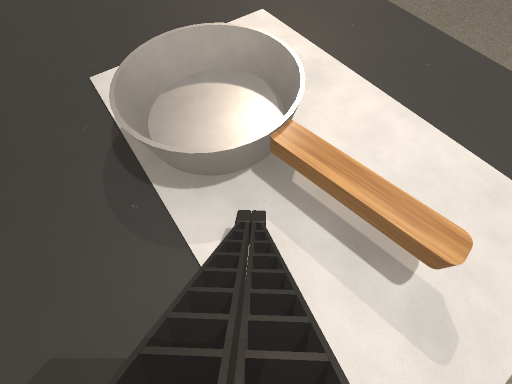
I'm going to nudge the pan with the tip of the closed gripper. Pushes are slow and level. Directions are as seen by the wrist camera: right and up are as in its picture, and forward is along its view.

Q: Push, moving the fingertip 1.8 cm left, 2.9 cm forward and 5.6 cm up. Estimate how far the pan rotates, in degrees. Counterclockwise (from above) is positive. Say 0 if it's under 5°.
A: 0
